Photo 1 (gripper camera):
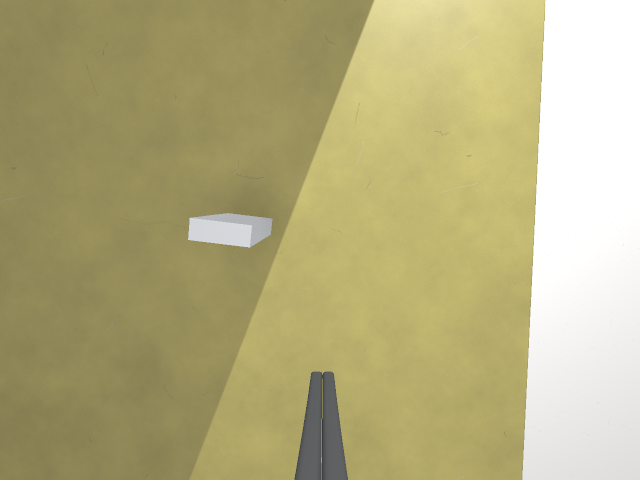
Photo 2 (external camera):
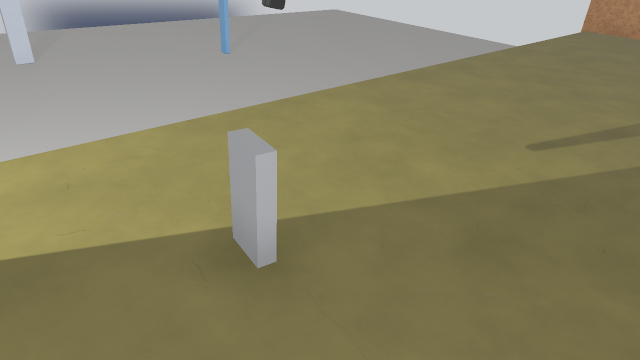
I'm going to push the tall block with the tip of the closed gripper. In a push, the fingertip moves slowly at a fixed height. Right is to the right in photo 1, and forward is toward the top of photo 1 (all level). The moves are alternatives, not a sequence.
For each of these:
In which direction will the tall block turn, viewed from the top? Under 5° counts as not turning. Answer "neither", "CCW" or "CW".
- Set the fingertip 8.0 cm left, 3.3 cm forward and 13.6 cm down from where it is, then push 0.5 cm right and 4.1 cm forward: CW
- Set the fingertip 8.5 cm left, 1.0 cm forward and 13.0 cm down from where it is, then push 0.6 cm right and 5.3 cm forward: CW
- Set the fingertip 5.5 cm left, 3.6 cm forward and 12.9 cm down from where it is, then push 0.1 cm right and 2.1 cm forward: CCW
